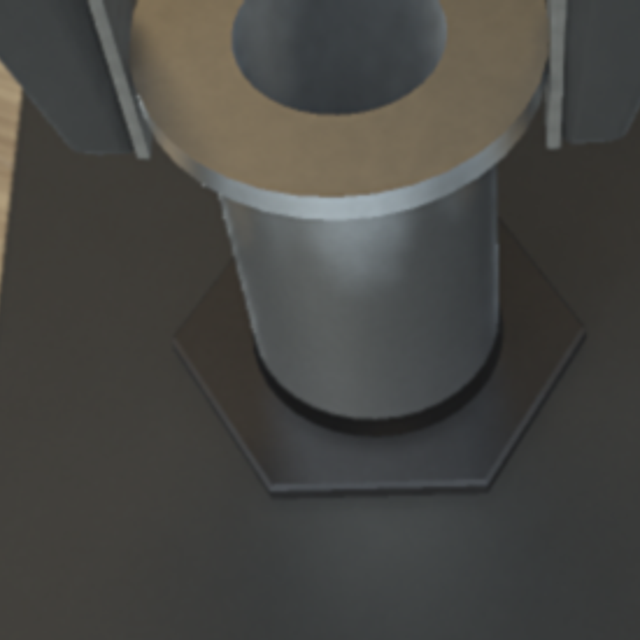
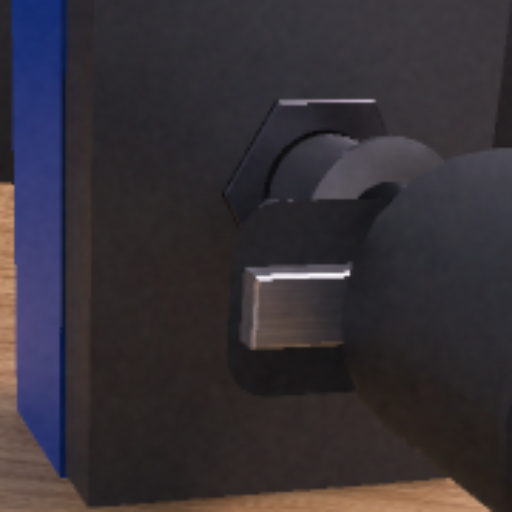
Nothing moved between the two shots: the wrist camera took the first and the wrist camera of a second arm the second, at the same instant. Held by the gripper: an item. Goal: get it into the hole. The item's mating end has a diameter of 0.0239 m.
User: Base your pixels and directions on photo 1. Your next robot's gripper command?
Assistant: It's lined up and straight, so slide it straight in.
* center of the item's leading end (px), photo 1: [376, 316]
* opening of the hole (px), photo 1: [378, 331]
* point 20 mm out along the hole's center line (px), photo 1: [356, 162]
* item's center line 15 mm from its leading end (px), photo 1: [359, 190]
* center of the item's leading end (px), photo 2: [324, 195]
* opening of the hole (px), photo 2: [320, 193]
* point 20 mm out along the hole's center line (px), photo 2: [359, 213]
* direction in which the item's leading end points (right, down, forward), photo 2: [-0.30, -0.45, 0.84]
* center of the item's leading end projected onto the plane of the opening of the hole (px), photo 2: [320, 193]
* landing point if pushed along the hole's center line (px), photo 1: [378, 331]
